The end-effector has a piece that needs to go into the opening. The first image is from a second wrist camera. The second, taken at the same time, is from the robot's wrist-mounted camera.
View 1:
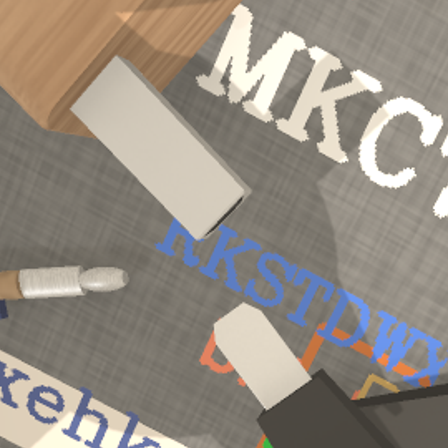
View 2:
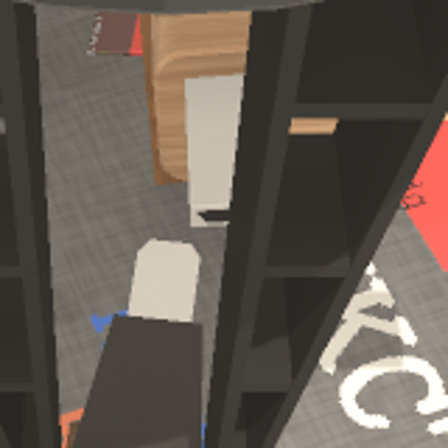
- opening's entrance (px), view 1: (225, 216)
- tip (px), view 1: (229, 312)
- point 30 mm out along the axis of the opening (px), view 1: (328, 323)
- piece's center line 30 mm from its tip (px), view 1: (320, 433)
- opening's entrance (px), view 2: (227, 215)
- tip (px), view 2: (170, 245)
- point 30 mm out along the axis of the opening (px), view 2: (234, 341)
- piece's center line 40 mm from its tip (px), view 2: (142, 434)
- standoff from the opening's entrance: 15.2 mm
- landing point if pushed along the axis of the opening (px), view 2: (169, 182)
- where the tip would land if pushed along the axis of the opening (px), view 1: (173, 255)

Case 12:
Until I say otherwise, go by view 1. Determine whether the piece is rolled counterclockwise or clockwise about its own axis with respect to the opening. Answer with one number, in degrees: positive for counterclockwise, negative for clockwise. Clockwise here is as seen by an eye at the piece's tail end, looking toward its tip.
-5.8

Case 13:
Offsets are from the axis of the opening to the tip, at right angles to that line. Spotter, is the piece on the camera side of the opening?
Yes

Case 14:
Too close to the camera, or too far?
Too close.

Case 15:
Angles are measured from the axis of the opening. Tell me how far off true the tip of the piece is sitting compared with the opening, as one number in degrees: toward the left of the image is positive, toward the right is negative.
-7.6°

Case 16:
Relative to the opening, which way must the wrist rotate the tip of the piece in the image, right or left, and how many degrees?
Left, 7.6 degrees

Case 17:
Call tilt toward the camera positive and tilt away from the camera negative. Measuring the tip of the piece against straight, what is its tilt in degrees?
+2.8°

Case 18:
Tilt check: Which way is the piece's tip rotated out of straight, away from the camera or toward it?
The tip is rotated 2.8° toward the camera.
